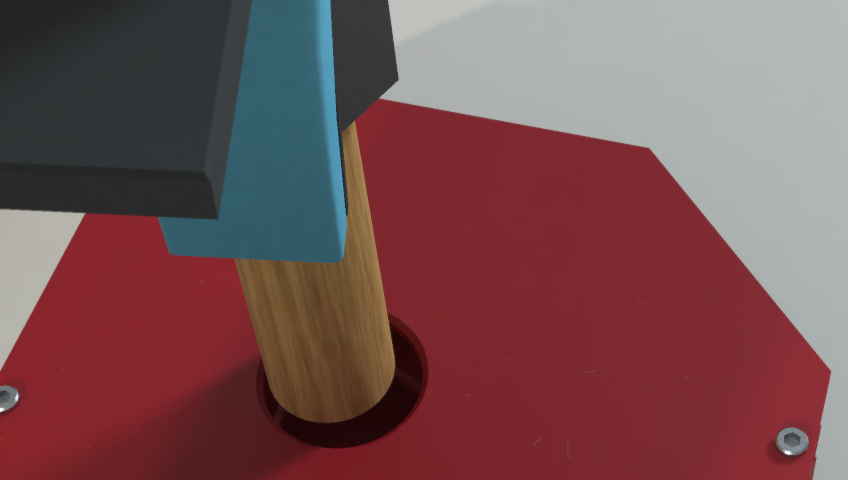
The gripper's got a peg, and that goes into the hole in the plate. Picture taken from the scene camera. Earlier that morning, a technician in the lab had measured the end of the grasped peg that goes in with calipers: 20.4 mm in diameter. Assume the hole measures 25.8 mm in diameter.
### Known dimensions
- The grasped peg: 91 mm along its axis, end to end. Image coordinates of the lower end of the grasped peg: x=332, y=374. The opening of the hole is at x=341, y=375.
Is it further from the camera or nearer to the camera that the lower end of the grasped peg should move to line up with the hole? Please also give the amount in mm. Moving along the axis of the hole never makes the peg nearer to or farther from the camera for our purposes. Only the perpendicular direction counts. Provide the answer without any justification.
0 mm
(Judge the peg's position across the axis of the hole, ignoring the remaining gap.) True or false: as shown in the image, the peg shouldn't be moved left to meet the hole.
True
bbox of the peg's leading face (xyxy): [282, 332, 383, 418]
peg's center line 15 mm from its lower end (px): x=320, y=321
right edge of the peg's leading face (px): x=382, y=363
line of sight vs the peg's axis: 34 deg
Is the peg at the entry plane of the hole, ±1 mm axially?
yes
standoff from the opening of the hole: 0 mm
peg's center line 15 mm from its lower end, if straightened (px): x=320, y=321
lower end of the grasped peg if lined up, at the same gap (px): x=341, y=374
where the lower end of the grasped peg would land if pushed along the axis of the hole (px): x=332, y=375
